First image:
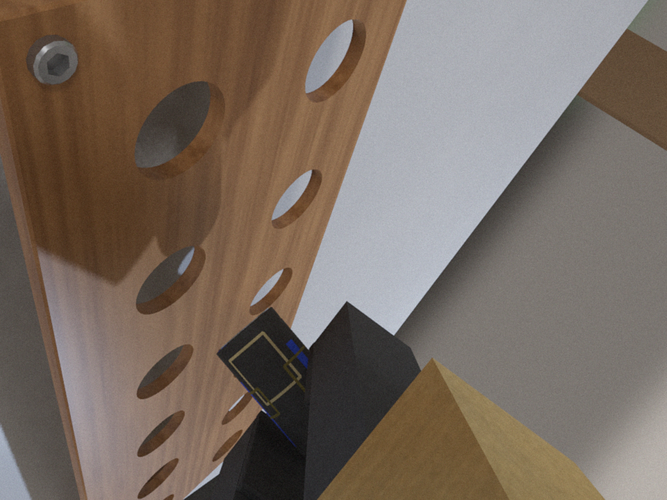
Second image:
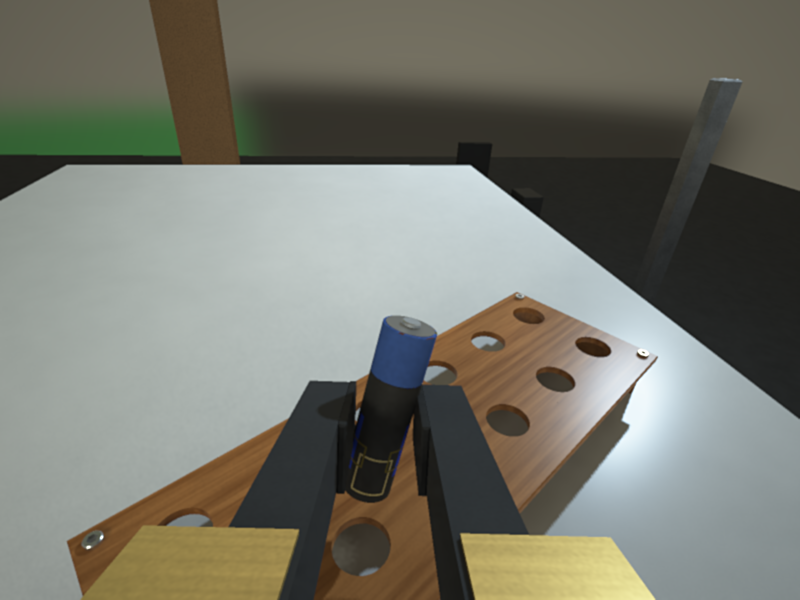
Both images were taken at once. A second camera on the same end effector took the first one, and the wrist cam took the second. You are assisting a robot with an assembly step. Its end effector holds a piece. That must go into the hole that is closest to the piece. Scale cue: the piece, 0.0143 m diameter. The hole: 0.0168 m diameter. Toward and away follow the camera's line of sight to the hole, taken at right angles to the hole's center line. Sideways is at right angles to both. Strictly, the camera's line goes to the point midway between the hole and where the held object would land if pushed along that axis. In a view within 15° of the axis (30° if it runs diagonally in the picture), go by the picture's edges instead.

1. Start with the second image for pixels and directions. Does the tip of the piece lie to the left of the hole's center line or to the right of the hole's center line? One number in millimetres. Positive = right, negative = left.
1.2
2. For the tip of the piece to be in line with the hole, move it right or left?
left
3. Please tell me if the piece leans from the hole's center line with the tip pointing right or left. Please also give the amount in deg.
12.8 degrees left
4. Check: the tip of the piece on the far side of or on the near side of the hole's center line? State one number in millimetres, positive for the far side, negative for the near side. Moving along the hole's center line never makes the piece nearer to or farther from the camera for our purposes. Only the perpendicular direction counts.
8.9
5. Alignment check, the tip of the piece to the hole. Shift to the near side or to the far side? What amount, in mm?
8.9 mm to the near side
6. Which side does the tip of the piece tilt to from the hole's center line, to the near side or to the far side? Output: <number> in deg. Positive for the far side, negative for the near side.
-13.2
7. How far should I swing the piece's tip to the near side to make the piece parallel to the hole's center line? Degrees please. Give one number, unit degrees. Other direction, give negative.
-13.2
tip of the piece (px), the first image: (243, 328)
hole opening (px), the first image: (172, 280)
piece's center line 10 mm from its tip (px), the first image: (275, 367)
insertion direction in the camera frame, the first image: [-0.75, -0.61, 0.27]
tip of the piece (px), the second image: (365, 485)
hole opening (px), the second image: (361, 544)
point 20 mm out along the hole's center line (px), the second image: (361, 501)
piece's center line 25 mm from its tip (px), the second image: (386, 410)
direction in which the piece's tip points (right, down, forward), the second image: [-0.25, 0.93, 0.28]
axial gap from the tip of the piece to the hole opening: 14.3 mm
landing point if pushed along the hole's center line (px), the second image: (365, 515)
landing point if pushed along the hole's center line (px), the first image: (194, 284)
